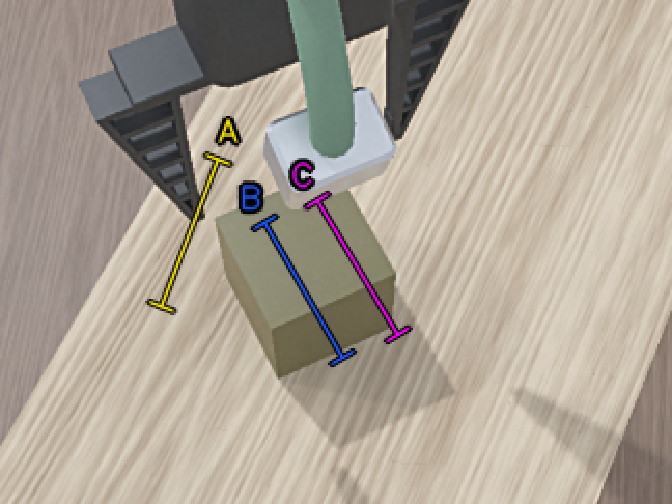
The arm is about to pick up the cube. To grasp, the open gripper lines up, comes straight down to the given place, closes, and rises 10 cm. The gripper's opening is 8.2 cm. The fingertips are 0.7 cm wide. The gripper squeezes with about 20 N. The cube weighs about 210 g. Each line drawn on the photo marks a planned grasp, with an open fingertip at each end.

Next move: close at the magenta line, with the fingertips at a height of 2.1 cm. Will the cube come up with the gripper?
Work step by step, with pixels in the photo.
Open fingertips: [317, 200] and [397, 334]
Way in: clear.
The fingers overlap it by 4.1 cm from their tips.
Width at the pads: 6.1 cm
Once gripped, the pads press on it head-on.
Weight: about 210 g
Center of mass: [306, 274], 2.6 cm horizontally from the middle of where it's gripped
The pads can hold that.
Answer: Yes
